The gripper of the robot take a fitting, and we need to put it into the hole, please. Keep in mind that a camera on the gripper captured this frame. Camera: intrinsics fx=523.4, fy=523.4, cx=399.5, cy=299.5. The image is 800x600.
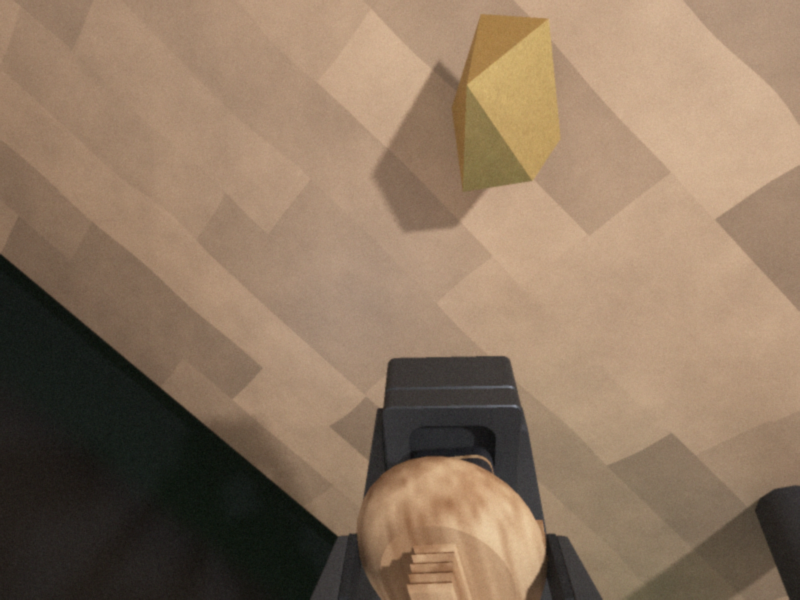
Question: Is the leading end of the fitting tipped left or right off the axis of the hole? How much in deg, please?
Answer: 6° right
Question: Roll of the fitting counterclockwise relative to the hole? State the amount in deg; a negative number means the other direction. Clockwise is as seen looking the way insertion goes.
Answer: 12
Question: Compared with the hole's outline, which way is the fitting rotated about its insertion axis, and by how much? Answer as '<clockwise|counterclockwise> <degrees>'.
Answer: counterclockwise 12
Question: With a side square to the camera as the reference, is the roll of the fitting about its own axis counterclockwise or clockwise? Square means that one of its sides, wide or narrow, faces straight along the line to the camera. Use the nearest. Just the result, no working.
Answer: counterclockwise
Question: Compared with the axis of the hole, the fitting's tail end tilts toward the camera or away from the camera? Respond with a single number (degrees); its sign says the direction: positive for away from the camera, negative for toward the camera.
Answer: -4
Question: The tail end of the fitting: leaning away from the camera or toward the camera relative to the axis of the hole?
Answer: toward
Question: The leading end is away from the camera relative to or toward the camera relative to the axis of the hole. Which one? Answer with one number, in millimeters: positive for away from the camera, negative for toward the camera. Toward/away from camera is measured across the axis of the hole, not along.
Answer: 3.8
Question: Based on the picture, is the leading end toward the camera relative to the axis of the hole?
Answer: no
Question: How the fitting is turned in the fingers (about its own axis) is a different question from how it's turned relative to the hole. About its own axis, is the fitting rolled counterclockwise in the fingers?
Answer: yes
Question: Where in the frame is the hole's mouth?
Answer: (452, 457)
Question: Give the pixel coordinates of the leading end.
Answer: (456, 478)
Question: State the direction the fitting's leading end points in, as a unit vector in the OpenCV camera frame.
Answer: [0.16, -0.43, 0.89]
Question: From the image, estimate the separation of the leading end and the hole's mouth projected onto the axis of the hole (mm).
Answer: 4.1
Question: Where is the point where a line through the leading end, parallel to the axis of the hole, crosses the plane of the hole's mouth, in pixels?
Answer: (455, 467)
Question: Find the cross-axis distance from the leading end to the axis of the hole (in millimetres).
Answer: 3.9
